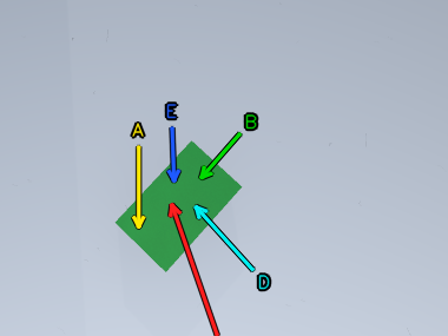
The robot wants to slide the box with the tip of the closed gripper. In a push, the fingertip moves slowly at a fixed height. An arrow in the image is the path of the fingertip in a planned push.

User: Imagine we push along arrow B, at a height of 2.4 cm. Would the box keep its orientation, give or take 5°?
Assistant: Yes
